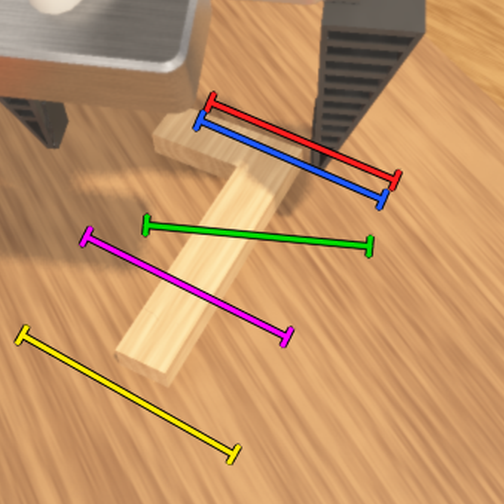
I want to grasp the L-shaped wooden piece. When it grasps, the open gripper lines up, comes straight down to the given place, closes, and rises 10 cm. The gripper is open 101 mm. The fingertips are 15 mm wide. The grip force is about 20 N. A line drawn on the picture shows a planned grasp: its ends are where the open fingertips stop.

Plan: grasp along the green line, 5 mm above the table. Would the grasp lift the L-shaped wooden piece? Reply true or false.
true
